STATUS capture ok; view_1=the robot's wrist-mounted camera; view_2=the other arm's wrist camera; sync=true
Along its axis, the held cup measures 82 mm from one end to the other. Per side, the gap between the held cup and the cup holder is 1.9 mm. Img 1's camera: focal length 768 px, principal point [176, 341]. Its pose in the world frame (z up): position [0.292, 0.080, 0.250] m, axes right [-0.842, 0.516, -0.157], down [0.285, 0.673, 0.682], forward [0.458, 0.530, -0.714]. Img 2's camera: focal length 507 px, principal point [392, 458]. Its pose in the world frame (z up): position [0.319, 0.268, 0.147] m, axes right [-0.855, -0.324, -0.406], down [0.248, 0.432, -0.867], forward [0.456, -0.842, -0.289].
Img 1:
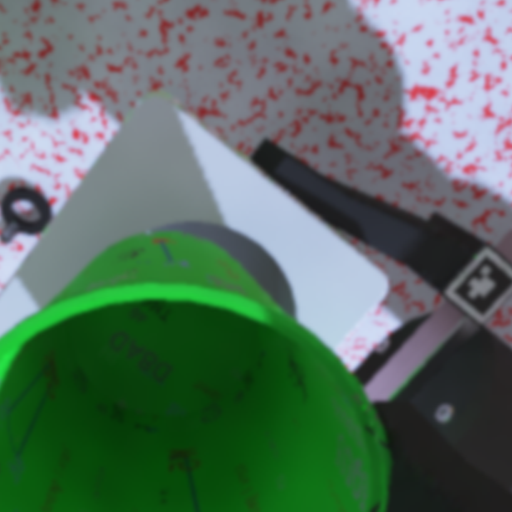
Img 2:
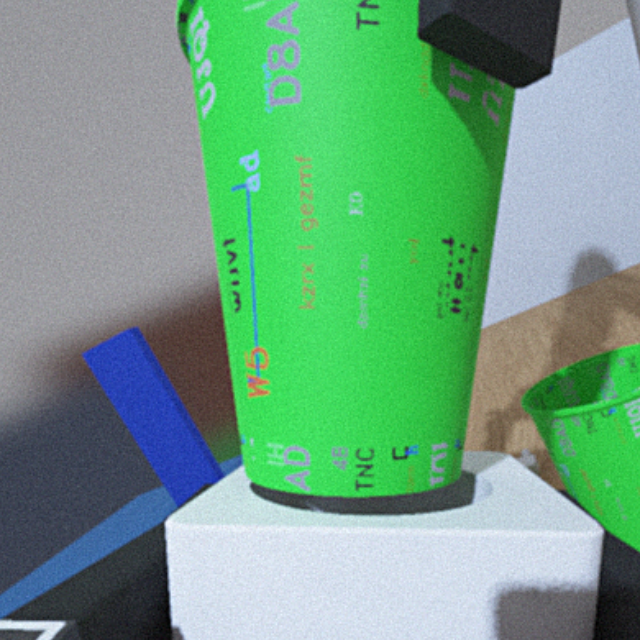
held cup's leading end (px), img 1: [164, 328]
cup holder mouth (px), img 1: [192, 326]
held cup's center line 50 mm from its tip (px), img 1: [162, 413]
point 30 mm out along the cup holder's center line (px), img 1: [196, 370]
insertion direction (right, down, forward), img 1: [-0.01, -0.33, 0.94]
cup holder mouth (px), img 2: [372, 481]
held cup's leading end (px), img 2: [354, 469]
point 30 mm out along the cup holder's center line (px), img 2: [374, 339]
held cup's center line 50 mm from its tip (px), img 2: [356, 234]
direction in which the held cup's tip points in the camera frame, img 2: [-0.02, 0.98, 0.18]
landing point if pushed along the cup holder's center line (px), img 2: [354, 475]
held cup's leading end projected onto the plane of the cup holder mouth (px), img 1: [164, 326]
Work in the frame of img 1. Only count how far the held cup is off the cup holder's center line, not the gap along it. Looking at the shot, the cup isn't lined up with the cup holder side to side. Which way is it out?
Left
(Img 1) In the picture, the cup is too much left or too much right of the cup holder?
Too much left
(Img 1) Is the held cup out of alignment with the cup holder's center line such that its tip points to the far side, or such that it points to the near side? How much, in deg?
0 deg
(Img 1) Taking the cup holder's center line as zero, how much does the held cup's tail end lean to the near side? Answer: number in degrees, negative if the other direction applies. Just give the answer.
0
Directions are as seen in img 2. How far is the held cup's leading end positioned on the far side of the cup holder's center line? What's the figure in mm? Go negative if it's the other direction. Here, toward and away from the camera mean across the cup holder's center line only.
5.7
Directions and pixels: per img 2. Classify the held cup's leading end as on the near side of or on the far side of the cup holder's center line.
far side
